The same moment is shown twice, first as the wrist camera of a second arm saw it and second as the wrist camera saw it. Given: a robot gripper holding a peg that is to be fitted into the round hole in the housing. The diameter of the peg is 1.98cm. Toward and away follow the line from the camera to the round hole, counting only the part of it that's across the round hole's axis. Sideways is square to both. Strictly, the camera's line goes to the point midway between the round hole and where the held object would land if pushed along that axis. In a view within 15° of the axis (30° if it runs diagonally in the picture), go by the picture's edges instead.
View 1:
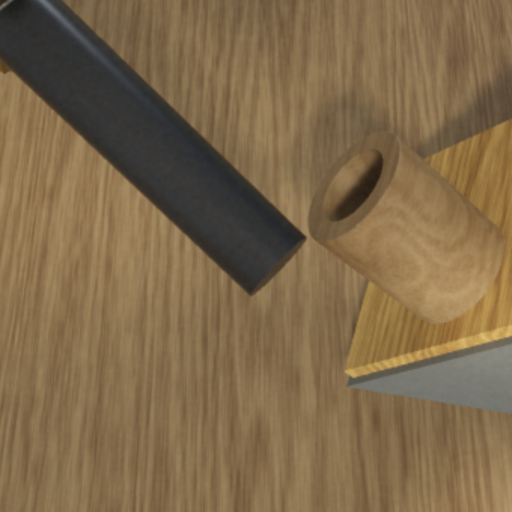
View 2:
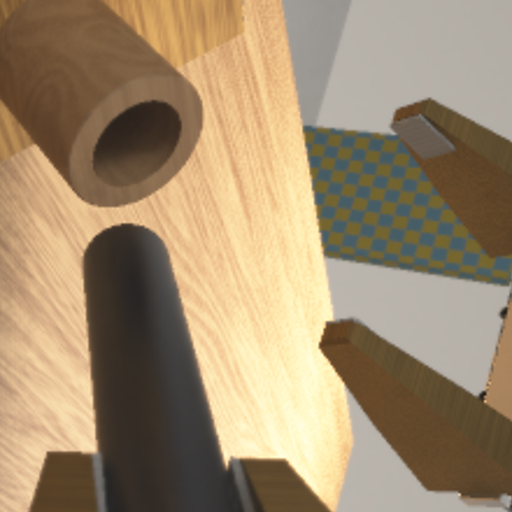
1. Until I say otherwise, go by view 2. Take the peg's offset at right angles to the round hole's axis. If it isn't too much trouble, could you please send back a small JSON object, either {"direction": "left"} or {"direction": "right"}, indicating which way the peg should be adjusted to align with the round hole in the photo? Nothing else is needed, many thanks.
{"direction": "right"}
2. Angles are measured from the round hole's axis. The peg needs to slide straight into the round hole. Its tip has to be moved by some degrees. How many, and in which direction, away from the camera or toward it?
30 degrees, toward the camera.
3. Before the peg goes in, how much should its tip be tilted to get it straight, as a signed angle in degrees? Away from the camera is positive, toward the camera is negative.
-30°
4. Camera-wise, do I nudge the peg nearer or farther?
nearer
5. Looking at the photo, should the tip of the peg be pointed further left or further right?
It should be pointed further left.
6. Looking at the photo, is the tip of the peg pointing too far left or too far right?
It's pointing too far right.
